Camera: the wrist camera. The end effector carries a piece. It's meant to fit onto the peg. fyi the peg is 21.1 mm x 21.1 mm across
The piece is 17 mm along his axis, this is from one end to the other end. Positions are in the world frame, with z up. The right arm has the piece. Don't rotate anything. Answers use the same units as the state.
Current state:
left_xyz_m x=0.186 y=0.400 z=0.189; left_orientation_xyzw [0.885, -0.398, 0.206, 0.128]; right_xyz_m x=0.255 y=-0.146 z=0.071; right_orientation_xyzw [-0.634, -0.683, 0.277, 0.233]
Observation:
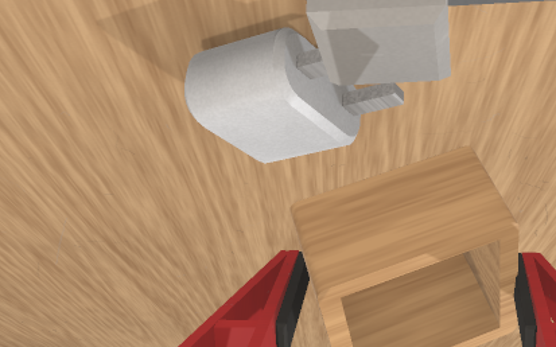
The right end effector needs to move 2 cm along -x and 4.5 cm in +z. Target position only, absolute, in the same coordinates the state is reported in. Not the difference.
x=0.235 y=-0.146 z=0.116
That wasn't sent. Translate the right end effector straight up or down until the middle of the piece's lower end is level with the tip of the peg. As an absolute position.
x=0.255 y=-0.146 z=0.049
